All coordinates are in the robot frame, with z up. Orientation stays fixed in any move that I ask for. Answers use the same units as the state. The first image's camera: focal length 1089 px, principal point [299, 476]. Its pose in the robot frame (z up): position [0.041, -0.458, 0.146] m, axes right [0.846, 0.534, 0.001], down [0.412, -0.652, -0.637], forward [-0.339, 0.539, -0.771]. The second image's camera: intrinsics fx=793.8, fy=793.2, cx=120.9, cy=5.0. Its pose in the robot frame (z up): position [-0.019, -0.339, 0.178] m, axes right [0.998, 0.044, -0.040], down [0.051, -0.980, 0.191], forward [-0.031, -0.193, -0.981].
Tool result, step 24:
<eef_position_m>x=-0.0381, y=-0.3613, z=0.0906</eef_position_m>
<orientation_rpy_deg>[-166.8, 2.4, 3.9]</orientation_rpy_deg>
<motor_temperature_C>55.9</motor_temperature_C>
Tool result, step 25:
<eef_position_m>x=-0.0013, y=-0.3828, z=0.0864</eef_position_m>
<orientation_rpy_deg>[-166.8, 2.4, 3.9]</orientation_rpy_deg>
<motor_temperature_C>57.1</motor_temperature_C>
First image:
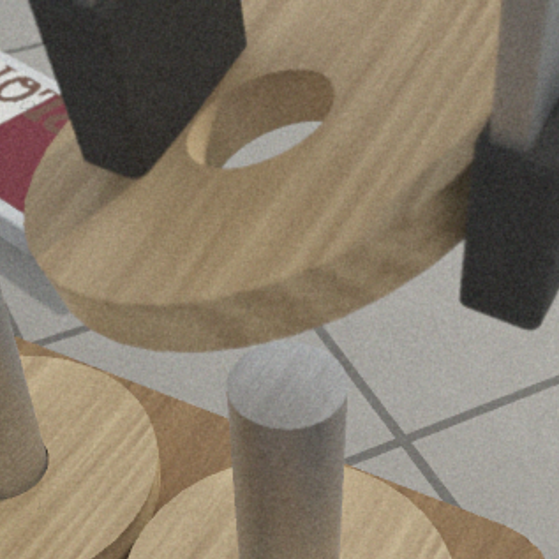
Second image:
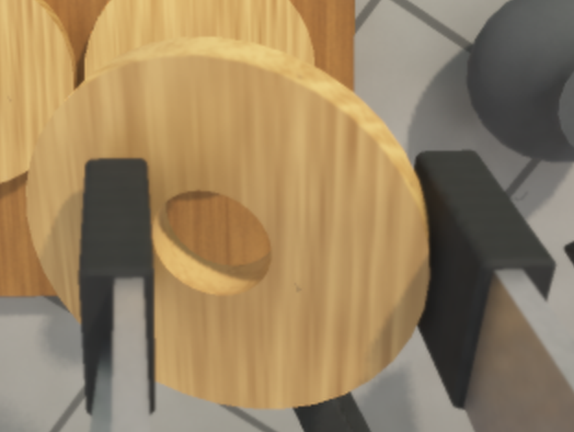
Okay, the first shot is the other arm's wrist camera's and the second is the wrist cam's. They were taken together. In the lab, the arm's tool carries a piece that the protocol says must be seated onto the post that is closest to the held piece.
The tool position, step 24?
x=-0.0381, y=-0.3613, z=0.0906

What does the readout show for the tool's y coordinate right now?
-0.3828 m

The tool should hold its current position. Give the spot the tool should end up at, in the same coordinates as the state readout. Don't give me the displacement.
x=-0.0013, y=-0.3828, z=0.0864
